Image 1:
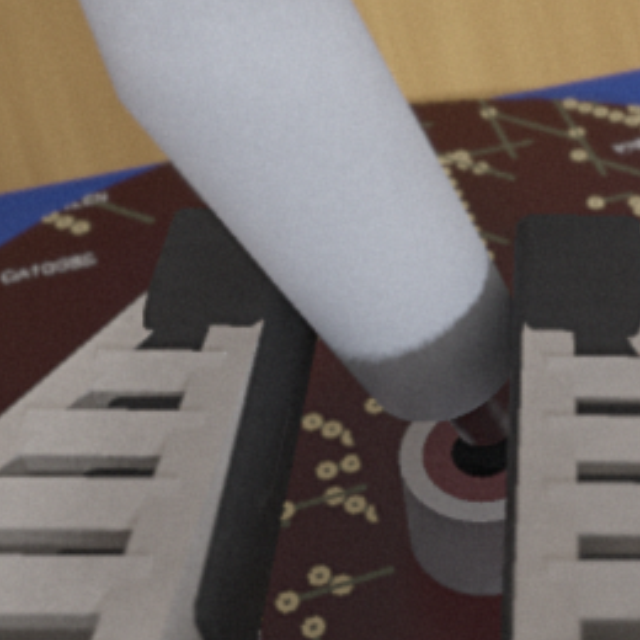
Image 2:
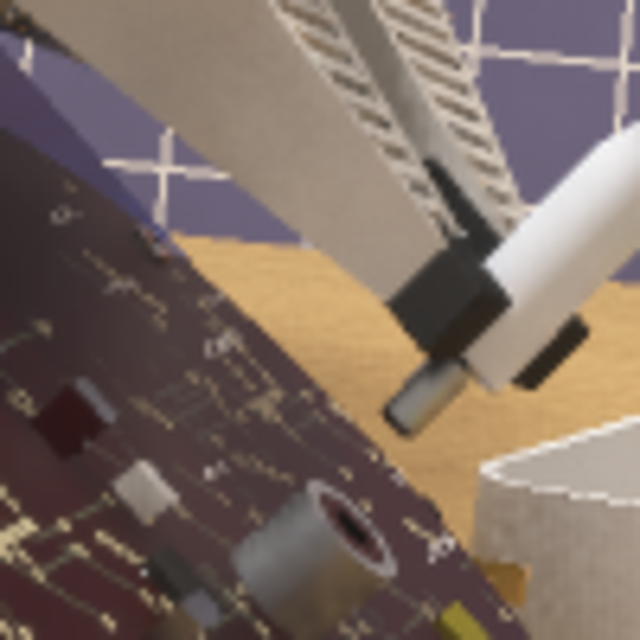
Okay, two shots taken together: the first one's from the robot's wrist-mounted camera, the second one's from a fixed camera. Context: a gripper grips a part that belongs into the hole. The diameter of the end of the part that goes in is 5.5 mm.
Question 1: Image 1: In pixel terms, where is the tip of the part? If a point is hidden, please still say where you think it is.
(491, 418)

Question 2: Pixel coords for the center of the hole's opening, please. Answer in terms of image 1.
(482, 452)

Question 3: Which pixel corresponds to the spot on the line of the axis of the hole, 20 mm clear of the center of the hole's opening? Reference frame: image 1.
(475, 290)

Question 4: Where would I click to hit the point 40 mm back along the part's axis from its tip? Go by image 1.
(231, 37)

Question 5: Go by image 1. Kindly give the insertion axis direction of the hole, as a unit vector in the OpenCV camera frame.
[-0.03, 0.69, 0.73]

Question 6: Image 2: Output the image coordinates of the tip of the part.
(393, 427)

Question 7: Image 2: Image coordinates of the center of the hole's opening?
(352, 528)

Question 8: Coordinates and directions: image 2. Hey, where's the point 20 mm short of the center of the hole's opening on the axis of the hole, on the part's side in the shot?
(476, 414)

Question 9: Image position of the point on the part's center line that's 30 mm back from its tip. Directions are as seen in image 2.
(573, 243)

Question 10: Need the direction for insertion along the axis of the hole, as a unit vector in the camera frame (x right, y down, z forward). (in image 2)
[-0.73, 0.68, 0.10]

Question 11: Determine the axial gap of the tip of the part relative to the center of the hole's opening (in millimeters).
11.4 mm

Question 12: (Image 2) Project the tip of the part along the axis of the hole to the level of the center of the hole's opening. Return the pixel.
(322, 492)

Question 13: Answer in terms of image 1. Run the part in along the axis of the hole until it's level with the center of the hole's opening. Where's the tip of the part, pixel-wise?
(494, 502)

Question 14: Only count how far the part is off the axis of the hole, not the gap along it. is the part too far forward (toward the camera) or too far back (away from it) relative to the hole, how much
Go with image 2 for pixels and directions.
too far back, 1.1 mm

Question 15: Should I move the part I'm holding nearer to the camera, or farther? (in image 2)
I should move it nearer.

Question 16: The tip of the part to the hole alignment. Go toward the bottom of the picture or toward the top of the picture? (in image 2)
Down

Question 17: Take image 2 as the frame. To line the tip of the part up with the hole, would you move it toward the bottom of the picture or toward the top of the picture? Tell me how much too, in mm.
Down, 5.4 mm

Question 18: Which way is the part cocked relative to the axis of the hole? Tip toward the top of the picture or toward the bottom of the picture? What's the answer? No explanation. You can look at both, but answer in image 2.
Down

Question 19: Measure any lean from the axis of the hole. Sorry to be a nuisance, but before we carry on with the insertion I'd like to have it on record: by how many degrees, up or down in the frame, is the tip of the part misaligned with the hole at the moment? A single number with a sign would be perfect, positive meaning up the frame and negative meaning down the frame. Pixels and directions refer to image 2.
-3.3°

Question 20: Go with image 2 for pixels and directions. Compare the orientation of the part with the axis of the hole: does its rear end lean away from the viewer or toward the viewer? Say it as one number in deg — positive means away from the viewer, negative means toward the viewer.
+19.5
